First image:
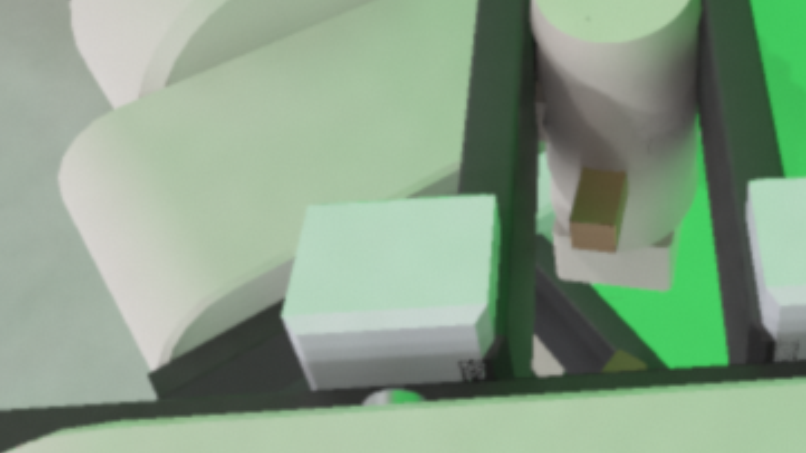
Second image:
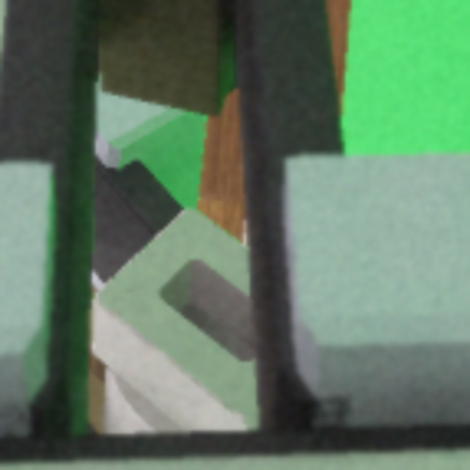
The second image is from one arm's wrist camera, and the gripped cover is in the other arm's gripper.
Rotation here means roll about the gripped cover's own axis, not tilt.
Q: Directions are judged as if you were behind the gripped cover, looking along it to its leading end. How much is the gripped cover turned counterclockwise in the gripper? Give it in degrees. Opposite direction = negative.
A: -12
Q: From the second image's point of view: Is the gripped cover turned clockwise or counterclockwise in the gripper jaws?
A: counterclockwise
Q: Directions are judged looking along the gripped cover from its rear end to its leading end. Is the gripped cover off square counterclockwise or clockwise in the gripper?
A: clockwise
